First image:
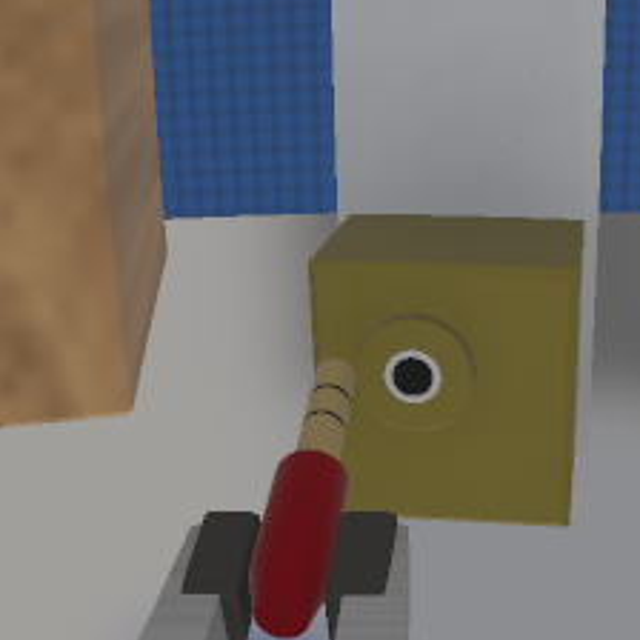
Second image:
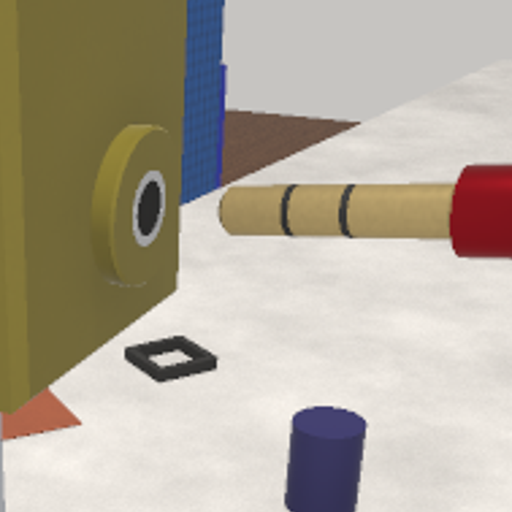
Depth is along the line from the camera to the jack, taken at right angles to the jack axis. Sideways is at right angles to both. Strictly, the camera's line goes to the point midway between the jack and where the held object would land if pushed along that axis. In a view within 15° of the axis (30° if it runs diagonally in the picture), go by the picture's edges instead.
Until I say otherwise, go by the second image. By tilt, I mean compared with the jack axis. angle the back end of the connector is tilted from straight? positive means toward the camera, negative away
+7.8°
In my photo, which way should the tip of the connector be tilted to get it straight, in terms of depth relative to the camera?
Toward the camera
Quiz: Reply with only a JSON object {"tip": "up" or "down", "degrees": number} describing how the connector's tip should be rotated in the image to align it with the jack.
{"tip": "up", "degrees": 5.5}
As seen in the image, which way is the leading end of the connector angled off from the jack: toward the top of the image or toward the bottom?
bottom
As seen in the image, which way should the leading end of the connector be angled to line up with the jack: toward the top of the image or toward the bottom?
top
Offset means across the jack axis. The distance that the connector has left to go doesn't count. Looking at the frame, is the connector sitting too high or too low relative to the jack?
Too high
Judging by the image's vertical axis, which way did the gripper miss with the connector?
Up
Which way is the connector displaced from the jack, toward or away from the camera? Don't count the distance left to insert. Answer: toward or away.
away
